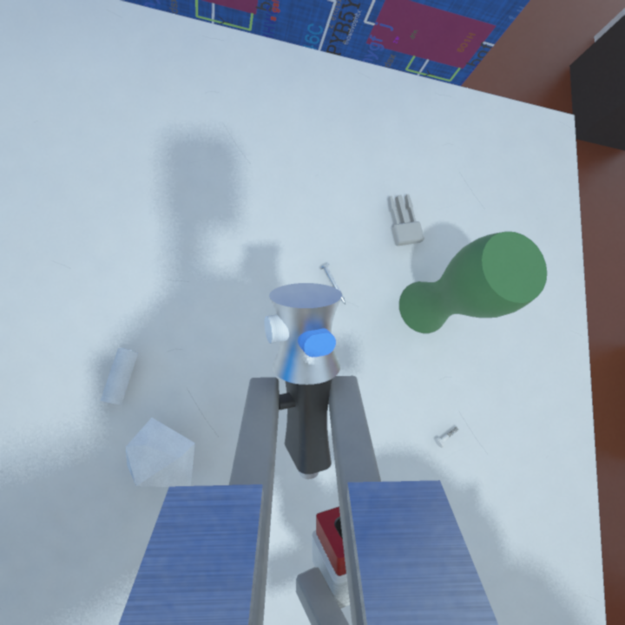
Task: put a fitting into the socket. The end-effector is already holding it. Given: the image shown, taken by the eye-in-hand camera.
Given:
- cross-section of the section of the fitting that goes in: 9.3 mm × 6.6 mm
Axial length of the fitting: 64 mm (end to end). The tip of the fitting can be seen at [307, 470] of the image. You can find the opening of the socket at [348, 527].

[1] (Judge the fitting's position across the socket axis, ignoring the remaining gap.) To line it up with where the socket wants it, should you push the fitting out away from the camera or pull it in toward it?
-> Pull in
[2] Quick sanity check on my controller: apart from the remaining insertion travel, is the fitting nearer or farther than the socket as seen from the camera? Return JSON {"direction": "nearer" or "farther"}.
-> {"direction": "farther"}
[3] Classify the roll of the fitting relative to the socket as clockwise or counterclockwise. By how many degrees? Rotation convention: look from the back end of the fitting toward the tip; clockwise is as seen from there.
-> 0 degrees
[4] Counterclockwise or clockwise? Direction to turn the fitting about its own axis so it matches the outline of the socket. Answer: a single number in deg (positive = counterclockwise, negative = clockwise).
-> 0
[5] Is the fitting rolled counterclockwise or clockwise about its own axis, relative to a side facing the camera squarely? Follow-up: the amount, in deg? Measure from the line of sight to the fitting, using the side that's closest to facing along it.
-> 21 degrees counterclockwise
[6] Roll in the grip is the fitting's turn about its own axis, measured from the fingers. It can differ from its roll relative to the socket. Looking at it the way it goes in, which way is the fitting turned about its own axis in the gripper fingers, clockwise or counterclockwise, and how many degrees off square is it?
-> 20° counterclockwise
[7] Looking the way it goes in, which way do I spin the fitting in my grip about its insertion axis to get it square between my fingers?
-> Clockwise
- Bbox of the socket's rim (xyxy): [335, 515, 361, 540]
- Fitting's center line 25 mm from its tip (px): [306, 408]
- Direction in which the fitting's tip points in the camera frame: [0.01, 0.93, 0.38]
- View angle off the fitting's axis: 48 degrees
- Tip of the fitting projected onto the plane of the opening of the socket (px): [308, 522]
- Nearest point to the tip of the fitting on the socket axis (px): [350, 475]
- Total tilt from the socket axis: 0 degrees
